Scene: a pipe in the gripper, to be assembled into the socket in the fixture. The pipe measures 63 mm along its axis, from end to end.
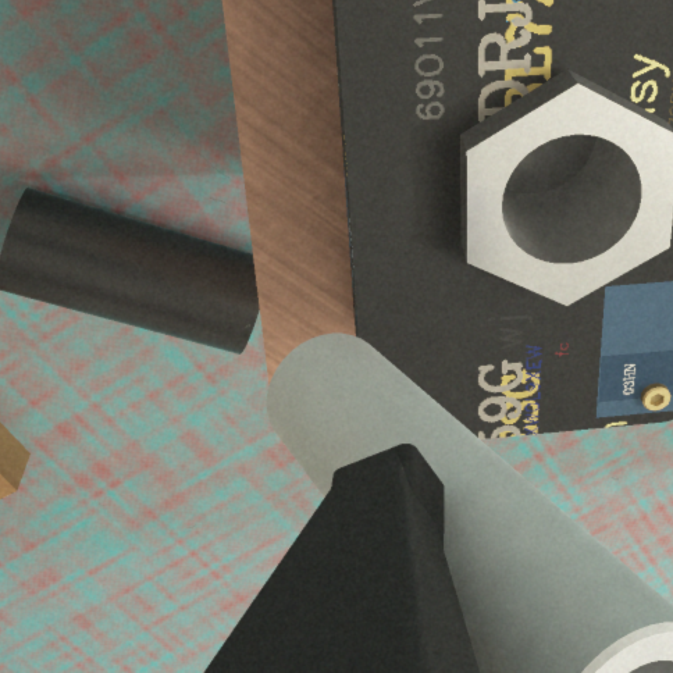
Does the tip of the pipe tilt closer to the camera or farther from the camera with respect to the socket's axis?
Farther
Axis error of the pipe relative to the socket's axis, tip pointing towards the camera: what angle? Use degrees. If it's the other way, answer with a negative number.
-6
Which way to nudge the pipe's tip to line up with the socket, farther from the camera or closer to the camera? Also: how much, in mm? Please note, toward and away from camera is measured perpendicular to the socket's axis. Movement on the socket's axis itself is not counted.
12 mm closer
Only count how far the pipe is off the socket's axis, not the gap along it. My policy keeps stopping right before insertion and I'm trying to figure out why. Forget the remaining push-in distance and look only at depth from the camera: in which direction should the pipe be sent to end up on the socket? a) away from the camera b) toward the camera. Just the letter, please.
b
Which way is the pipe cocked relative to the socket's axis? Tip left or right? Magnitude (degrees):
22° left
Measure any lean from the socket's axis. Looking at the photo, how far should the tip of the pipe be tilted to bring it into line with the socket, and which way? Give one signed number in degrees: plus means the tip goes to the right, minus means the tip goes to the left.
22°
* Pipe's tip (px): [328, 393]
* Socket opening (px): [572, 201]
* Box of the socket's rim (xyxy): [502, 134, 641, 263]
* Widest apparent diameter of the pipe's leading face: 129 px
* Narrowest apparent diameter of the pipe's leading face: 108 px
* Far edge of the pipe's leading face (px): [347, 444]
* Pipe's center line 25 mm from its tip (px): [413, 484]
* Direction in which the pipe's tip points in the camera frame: [-0.45, -0.26, 0.85]
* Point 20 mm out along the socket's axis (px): [614, 276]
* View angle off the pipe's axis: 32°
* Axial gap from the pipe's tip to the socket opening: 11 mm
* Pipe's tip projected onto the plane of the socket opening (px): [326, 346]
